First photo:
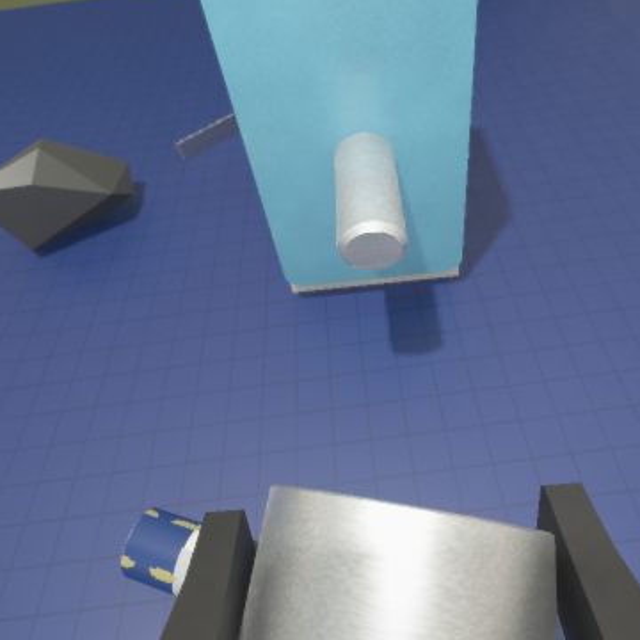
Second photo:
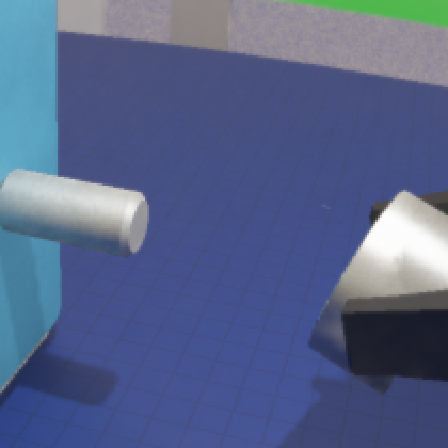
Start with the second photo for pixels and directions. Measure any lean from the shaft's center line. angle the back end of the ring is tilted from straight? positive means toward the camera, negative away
+4°

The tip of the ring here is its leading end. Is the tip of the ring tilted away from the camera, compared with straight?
Yes

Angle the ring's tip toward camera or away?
toward

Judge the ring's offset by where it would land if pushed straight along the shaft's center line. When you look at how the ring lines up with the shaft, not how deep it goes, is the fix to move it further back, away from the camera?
No

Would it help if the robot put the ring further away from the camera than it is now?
No

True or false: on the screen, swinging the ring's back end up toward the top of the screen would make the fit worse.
False

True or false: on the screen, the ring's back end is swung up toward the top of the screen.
False

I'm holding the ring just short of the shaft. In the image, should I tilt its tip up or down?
Down
